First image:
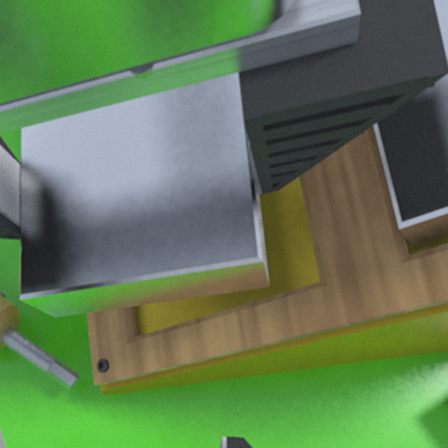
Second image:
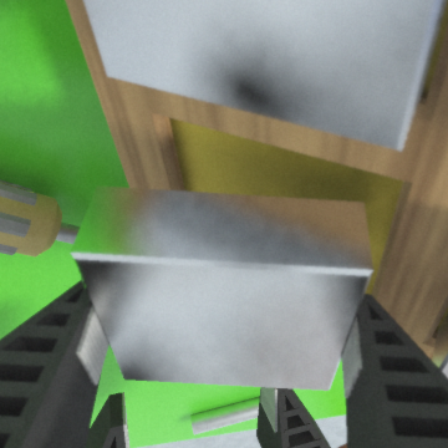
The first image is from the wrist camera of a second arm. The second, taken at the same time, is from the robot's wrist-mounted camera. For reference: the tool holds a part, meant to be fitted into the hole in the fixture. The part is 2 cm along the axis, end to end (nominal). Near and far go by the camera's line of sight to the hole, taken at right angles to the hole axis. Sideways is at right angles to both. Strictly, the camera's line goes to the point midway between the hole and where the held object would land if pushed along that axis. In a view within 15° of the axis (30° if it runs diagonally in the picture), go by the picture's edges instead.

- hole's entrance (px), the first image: (197, 212)
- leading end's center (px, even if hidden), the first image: (150, 202)
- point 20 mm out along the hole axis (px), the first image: (157, 190)
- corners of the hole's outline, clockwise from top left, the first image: (109, 164), (274, 69), (317, 280), (130, 336)
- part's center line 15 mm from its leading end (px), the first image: (133, 175)
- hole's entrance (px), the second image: (273, 231)
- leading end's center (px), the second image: (232, 268)
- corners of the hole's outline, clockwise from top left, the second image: (159, 120), (401, 186), (363, 319), (192, 259)
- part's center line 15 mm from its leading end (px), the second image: (227, 318)
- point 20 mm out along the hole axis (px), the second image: (244, 287)
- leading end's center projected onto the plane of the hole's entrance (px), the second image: (256, 225)
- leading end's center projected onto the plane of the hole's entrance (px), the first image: (182, 218)

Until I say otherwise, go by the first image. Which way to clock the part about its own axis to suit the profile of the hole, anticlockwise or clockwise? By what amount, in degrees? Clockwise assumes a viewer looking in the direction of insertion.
3° anticlockwise

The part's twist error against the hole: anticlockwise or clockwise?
The twist error is clockwise.

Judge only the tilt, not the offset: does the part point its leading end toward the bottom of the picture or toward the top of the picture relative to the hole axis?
down

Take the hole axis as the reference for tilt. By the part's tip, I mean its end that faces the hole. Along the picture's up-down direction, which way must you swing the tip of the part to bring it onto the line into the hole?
Upward

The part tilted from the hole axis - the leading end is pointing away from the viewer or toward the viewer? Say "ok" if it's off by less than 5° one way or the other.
away

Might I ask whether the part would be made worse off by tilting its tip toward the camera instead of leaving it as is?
No

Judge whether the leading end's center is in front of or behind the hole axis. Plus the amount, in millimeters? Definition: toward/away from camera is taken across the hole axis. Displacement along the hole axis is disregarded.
4.0 mm behind
